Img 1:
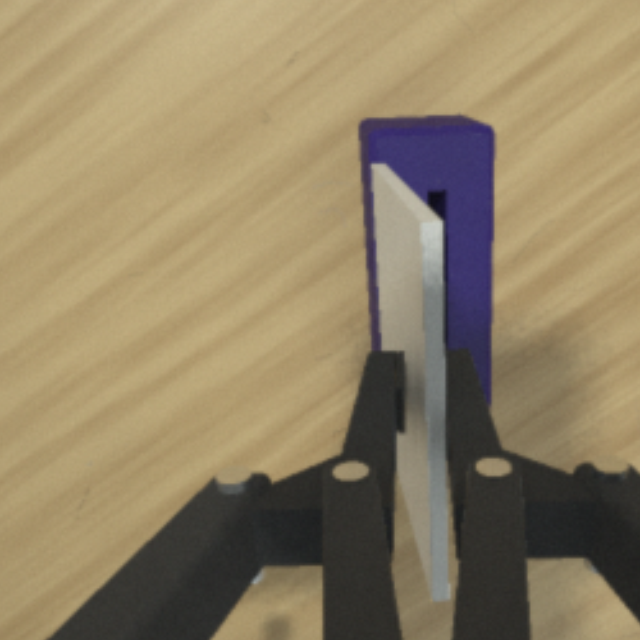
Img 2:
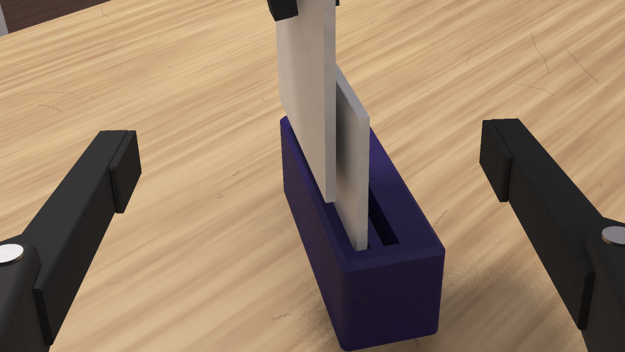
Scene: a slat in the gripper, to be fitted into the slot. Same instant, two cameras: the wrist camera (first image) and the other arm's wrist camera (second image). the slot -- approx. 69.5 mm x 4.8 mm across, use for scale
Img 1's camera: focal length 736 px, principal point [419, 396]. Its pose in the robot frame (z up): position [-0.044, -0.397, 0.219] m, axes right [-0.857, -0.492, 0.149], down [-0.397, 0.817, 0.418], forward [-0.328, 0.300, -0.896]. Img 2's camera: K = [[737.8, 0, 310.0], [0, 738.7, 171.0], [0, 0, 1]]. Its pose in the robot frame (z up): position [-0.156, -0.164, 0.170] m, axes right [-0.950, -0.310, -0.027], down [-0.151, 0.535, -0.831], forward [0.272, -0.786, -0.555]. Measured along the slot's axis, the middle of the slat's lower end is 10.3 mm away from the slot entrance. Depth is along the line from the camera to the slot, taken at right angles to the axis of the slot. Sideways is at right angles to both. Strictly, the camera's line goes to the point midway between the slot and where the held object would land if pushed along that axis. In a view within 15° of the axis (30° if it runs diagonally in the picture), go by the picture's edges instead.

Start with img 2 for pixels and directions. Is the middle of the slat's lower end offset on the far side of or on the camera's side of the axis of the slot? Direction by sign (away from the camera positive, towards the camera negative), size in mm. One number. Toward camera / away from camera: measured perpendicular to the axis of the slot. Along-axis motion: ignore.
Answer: 5.2
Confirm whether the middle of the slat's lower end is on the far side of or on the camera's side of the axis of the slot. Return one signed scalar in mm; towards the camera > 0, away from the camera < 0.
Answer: -5.2
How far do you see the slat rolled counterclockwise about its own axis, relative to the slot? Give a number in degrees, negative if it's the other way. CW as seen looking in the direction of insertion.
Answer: 0
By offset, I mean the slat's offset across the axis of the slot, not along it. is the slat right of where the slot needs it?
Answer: no
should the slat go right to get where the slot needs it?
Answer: yes
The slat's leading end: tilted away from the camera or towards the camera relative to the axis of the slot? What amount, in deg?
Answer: 1 degree towards
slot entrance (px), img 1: [439, 322]
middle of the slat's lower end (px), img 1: [385, 305]
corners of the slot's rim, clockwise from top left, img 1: [427, 190], [446, 189], [449, 435], [433, 436]
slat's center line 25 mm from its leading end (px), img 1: [398, 338]
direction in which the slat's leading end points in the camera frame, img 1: [-0.16, -0.40, 0.90]
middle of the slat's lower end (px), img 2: [304, 144]
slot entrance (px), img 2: [357, 179]
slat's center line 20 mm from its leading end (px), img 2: [302, 89]
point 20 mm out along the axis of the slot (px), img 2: [358, 126]
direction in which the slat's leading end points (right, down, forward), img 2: [0.02, 0.84, 0.54]
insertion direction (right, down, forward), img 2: [0.03, 0.83, 0.56]
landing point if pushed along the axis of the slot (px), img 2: [305, 171]
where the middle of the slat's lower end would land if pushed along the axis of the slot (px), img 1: [381, 293]
